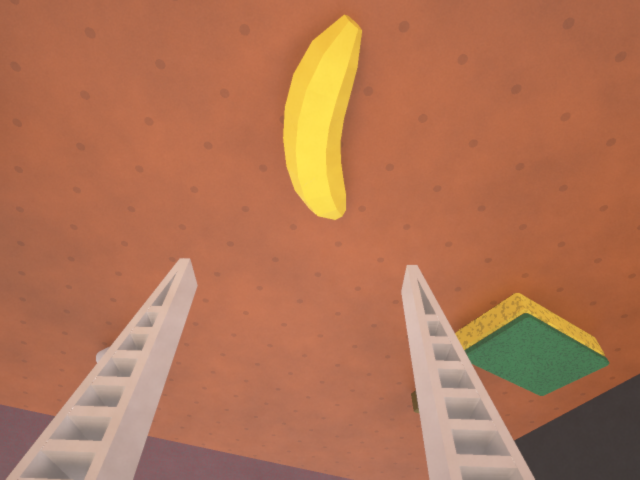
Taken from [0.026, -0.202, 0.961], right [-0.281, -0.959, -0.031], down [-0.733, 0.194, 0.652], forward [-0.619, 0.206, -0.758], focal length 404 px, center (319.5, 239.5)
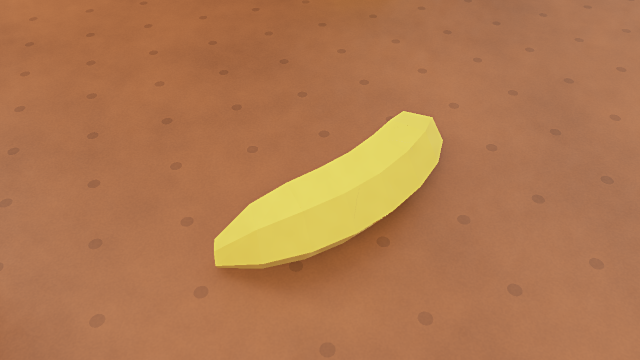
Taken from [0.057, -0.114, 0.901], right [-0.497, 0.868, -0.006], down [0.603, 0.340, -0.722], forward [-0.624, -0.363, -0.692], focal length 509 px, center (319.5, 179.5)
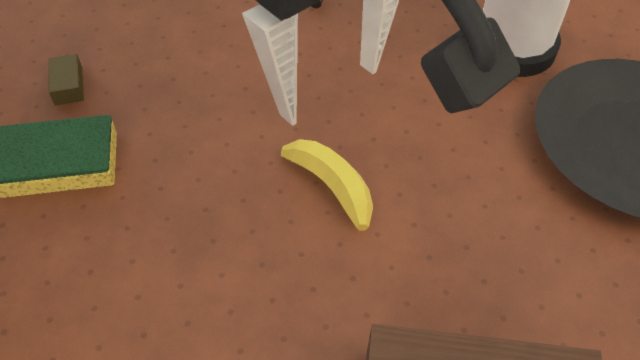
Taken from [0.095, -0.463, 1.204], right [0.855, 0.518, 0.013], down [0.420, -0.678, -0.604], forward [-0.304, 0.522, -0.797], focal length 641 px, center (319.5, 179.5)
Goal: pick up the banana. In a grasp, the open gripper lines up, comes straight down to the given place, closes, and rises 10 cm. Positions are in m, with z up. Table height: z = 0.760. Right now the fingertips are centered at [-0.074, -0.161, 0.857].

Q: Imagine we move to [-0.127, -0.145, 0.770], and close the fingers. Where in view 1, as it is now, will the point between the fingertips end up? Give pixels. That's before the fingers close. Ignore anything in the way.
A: [311, 238]

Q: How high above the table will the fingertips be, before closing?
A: 0.010 m

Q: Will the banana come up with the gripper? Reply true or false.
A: false

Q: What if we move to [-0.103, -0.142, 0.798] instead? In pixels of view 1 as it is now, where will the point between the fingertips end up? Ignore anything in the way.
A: [289, 240]

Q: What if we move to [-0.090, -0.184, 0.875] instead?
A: [371, 332]

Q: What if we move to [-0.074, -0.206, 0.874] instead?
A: [430, 289]

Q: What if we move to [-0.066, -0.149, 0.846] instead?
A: [264, 248]

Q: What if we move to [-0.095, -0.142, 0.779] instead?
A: [287, 206]

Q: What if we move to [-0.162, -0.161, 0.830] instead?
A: [351, 348]

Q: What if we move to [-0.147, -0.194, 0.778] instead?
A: [395, 255]
